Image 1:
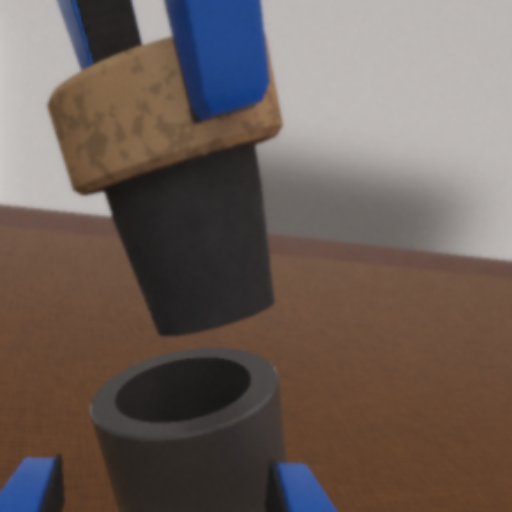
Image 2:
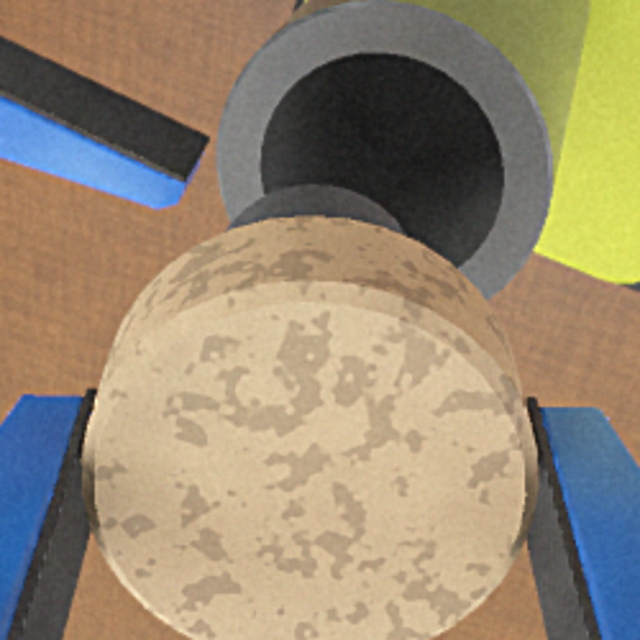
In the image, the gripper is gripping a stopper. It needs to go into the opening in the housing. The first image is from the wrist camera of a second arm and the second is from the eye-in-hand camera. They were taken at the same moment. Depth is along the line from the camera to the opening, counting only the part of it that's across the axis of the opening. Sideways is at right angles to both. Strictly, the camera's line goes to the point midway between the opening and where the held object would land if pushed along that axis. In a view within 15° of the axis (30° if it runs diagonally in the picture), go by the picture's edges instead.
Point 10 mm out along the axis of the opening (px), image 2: (359, 216)

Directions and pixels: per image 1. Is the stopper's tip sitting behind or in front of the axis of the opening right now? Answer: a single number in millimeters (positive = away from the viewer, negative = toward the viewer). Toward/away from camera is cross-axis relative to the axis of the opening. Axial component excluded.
-1.0
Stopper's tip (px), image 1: (215, 317)
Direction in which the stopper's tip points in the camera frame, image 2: [0.00, -0.51, 0.86]

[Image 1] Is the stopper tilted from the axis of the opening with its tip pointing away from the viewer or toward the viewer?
Toward

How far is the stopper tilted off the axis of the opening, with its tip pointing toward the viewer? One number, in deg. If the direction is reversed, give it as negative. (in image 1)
11
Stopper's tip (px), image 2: (314, 284)
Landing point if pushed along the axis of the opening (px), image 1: (225, 382)
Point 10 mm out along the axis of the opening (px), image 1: (171, 330)
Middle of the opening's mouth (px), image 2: (380, 176)

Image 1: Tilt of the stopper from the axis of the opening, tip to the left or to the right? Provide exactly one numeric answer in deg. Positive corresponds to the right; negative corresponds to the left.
5
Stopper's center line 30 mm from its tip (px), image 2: (310, 464)
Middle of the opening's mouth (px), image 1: (182, 387)
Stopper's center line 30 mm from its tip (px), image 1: (161, 101)
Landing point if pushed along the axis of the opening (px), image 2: (340, 236)

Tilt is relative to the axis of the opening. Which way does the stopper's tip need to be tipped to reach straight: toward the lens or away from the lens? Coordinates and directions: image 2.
Toward the lens, by 6°.

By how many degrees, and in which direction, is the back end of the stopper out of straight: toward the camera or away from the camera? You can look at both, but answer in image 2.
6°, toward the camera
